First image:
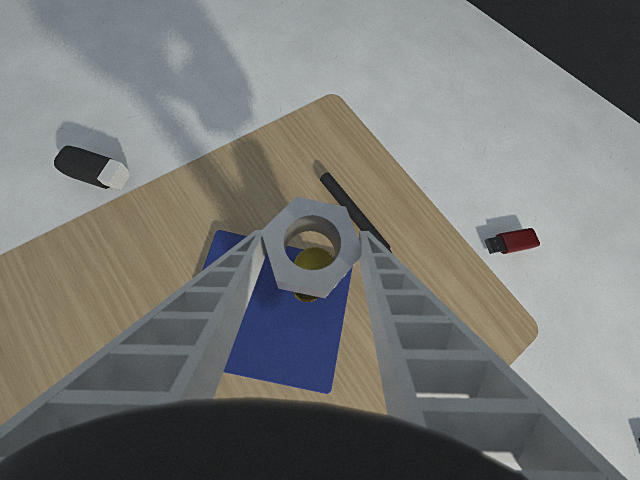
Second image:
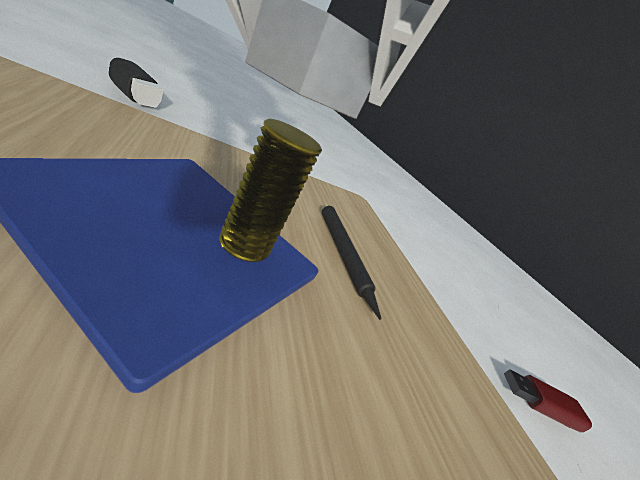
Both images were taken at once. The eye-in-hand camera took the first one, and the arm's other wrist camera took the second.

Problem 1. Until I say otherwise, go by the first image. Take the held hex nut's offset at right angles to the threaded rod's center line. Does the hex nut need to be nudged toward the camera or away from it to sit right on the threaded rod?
Toward it
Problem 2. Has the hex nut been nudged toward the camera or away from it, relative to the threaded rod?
Away from it
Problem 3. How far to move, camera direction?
1.2 mm toward the camera.
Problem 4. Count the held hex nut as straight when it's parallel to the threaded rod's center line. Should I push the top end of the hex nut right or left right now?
Right
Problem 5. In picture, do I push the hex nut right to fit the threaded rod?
Yes
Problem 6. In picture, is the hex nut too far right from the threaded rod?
No
